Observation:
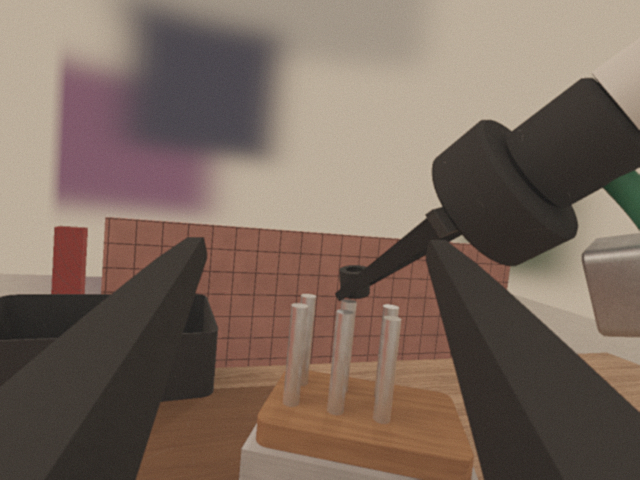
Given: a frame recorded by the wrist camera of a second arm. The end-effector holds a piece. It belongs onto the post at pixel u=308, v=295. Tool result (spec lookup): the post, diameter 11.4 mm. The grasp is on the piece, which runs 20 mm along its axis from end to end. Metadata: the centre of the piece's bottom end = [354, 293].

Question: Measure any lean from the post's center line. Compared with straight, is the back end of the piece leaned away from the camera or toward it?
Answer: Toward the camera

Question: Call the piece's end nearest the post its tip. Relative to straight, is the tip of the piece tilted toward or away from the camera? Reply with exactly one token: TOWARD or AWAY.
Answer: AWAY

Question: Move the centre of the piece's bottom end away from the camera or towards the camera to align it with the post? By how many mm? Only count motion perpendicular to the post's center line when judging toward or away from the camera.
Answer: Can't tell exactly from this view: probably between 23.0 mm towards and 9.0 mm towards. A closer look or another angle would help.

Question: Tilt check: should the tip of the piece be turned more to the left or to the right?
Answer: left

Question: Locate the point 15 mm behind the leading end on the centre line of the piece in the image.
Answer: [354, 275]

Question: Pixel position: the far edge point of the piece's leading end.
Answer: [354, 288]

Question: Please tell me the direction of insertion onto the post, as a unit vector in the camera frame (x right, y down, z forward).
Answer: [-0.09, 0.99, 0.06]

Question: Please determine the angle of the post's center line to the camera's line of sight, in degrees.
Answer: 77

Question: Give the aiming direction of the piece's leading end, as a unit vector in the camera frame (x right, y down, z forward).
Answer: [0.03, 0.98, 0.21]

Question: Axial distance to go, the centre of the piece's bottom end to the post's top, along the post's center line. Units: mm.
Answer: 2.4 mm

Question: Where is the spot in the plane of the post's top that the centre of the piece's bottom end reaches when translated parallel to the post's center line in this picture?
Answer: [354, 296]

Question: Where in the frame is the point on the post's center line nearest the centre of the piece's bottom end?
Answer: [308, 292]
